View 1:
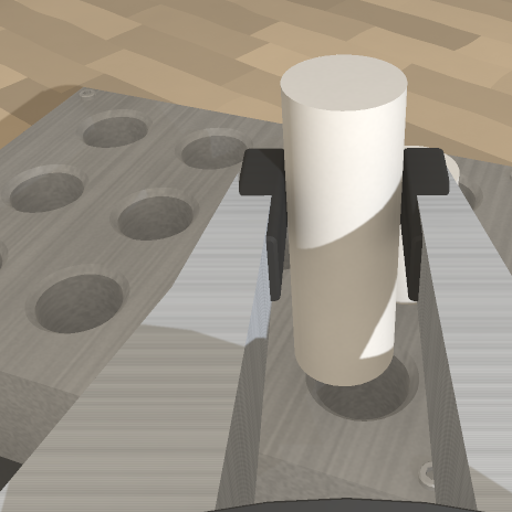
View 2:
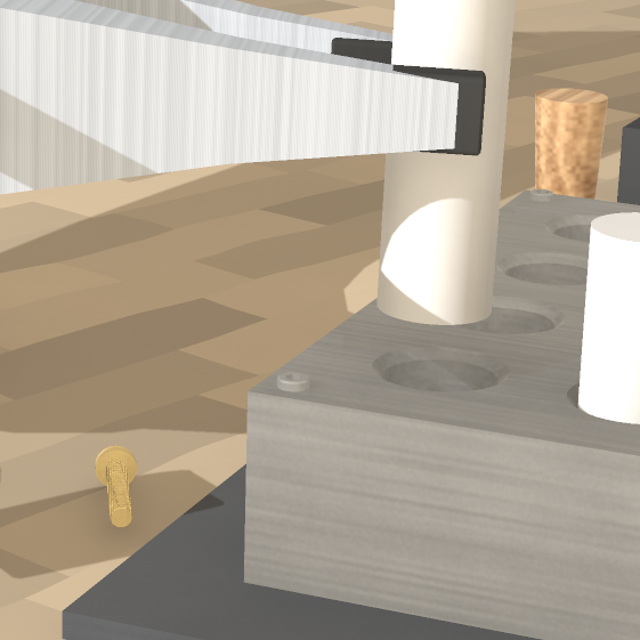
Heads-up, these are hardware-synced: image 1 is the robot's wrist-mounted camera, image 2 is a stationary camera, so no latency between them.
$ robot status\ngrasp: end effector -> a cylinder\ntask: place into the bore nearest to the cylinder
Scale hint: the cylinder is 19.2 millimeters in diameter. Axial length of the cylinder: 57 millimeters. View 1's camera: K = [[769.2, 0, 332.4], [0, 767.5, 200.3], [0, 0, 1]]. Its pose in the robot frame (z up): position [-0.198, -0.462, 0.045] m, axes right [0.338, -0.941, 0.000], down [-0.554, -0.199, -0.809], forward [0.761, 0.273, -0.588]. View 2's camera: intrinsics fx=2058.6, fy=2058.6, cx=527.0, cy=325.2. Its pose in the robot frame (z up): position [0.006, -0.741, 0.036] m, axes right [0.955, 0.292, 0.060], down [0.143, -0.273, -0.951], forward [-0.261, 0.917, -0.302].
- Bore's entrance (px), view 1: [362, 374]
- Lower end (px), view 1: [344, 348]
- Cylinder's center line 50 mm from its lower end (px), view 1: [343, 122]
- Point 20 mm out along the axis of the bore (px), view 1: [364, 303]
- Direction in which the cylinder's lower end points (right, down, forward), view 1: [0.01, 0.82, 0.57]
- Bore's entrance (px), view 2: [440, 368]
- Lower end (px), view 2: [434, 307]
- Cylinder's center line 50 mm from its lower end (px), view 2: [454, 10]
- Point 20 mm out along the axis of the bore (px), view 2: [446, 253]
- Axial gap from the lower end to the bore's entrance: 9.4 mm
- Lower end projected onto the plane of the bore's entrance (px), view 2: [431, 360]
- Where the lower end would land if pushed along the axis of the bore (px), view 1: [343, 380]

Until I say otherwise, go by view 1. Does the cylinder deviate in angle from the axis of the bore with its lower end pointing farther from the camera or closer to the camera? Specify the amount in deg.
Closer, 1 deg

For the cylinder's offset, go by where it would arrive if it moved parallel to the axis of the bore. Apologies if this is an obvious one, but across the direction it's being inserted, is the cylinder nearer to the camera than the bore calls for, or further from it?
nearer

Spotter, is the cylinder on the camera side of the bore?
Yes

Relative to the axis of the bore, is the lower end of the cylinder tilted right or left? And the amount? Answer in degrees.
Right, 1 deg

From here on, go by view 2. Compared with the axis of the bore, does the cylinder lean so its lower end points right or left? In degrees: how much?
Left, 1 deg
